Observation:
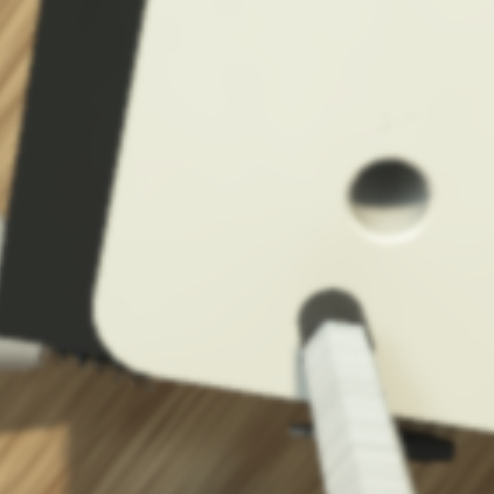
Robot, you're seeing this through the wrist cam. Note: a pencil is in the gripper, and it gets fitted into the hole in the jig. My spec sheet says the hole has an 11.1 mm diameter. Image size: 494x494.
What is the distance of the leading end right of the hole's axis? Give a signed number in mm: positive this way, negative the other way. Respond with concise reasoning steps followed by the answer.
Leading end at [330, 318], hole at [390, 200]
Gap along the axis ≈ 7.3 mm
Pushed straight in, it lands at [328, 297]
Its miss has a component of 73.7 px left
Scale that way ≈ 7.31 px/mm
Offset = 73.7 / 7.31 = 10.1 mm
=> -10.1

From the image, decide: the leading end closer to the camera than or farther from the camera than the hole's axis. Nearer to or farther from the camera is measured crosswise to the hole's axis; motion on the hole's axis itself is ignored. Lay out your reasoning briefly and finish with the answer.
Leading end at [330, 318], hole at [390, 200]
Gap along the axis ≈ 7.3 mm
Pushed straight in, it lands at [328, 297]
Its miss has a component of 87.5 px farther from the camera
Scale that way ≈ 6.77 px/mm
Offset = 87.5 / 6.77 = 12.9 mm
=> farther

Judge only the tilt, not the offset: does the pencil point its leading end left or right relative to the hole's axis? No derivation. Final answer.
left
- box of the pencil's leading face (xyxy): [303, 292, 357, 344]
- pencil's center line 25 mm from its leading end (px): [346, 384]
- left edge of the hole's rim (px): [349, 205]
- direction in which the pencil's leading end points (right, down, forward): [-0.13, -0.25, 0.96]
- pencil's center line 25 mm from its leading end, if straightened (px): [338, 403]
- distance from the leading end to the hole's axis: 16.4 mm
